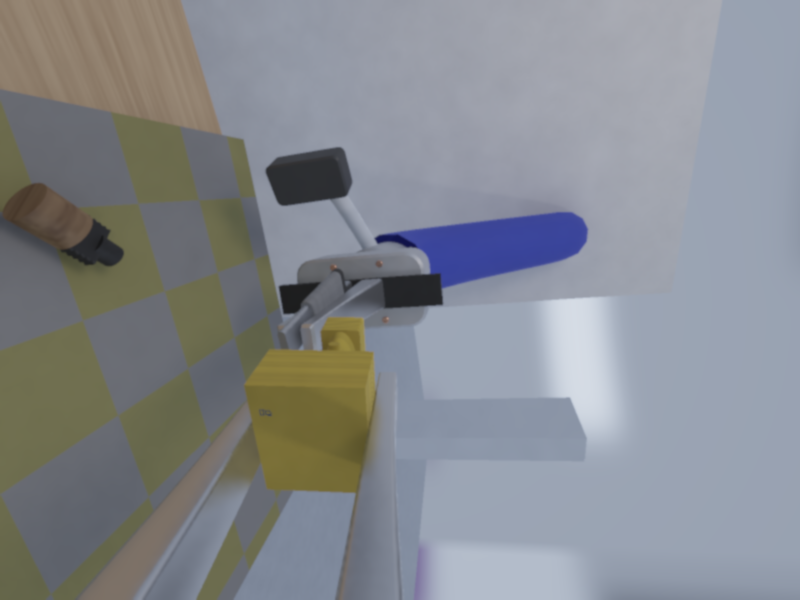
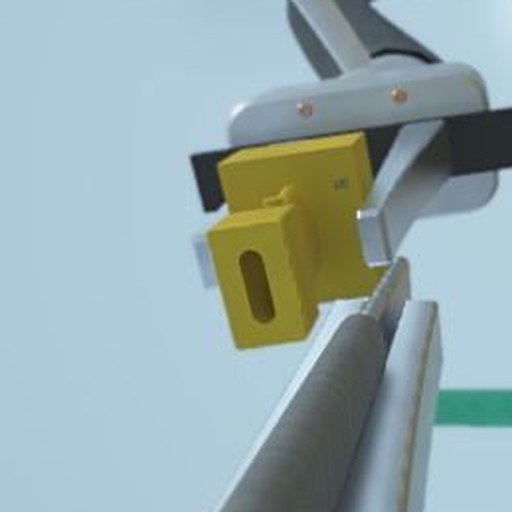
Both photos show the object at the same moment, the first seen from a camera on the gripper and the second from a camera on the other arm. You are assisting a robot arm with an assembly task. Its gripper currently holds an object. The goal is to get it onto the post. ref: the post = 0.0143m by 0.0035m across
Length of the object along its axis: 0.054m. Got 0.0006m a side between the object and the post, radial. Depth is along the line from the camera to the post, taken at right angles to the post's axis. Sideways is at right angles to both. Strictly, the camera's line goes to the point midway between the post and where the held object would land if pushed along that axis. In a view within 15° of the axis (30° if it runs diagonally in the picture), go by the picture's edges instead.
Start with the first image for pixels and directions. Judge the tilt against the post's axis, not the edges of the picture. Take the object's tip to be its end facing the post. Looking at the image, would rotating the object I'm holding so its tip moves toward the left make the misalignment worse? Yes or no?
Yes
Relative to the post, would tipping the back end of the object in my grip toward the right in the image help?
No
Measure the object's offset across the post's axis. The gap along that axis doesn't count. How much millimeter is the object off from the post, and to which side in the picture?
21 mm to the right
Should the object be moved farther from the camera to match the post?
Yes
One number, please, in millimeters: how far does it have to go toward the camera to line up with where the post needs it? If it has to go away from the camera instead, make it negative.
-20 mm
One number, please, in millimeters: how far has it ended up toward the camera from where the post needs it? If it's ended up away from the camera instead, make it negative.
+20 mm
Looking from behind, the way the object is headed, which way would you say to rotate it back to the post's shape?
Counterclockwise.
